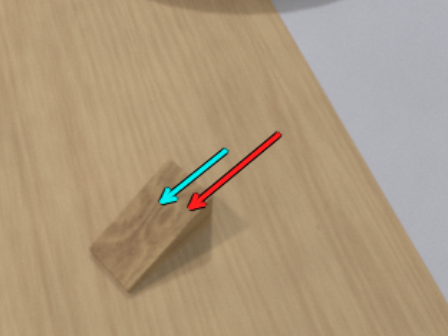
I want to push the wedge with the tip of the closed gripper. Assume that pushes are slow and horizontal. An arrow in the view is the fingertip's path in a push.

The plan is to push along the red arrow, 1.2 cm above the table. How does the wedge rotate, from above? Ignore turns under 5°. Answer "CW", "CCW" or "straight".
CW
